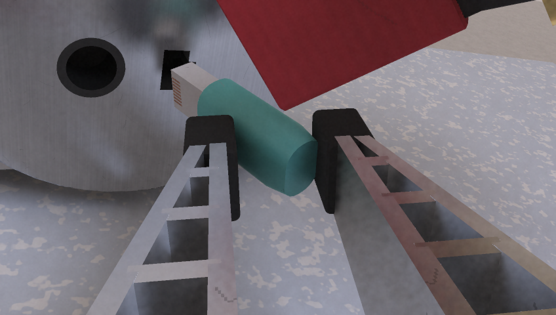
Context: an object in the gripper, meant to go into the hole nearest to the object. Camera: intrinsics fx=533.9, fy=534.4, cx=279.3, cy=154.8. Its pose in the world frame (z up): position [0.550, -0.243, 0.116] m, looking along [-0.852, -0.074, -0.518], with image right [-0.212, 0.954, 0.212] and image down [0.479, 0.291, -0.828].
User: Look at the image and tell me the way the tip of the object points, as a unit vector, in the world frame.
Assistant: [-0.55, -0.83, -0.03]
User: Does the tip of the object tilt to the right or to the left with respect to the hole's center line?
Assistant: Left
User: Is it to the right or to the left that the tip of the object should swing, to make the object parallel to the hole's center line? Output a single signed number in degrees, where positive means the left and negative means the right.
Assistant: -18
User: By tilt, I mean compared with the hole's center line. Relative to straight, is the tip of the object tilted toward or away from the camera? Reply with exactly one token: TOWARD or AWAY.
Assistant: TOWARD
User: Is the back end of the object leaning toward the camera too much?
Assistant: No
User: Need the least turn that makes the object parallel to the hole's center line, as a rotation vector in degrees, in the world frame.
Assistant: [-1, 1, -20]
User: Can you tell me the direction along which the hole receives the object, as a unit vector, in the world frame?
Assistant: [-0.81, -0.59, 0.00]
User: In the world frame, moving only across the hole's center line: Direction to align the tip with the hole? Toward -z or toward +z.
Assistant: -z
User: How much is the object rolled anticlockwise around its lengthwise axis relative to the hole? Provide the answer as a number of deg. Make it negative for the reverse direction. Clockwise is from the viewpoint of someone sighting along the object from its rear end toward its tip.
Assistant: 12
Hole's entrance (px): x=174, y=70
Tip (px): x=182, y=84
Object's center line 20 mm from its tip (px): x=228, y=117
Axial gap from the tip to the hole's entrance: 9.7 mm
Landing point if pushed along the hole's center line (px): x=173, y=68
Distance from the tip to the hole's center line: 0.8 mm
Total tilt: 20 degrees
